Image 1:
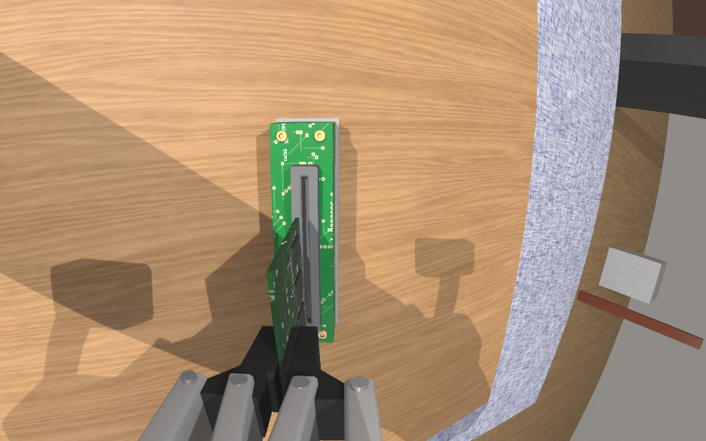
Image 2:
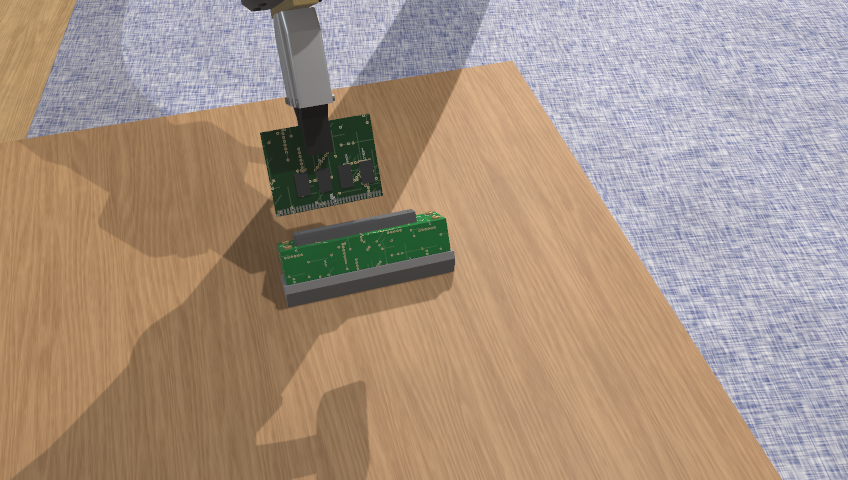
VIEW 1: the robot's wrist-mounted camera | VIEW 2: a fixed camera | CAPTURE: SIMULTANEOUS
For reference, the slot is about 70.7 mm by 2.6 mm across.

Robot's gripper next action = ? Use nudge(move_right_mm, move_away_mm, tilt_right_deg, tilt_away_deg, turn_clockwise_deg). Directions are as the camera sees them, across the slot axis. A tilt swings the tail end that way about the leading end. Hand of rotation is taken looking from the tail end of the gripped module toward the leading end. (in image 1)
nudge(-3.9, -12.9, 0, 0, 2)
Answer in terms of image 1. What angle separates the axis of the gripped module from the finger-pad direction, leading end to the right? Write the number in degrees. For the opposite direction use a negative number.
0
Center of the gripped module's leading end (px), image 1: (303, 296)
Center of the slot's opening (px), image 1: (305, 255)
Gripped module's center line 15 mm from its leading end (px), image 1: (298, 313)
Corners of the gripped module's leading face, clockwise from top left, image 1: (295, 220), (299, 220), (310, 359), (307, 359)
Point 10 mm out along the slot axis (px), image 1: (302, 264)
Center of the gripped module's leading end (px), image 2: (330, 206)
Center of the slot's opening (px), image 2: (354, 222)
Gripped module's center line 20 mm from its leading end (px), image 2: (325, 175)
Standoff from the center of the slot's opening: 13.3 mm
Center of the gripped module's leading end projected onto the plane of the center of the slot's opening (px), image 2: (334, 226)
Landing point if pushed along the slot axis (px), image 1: (306, 283)
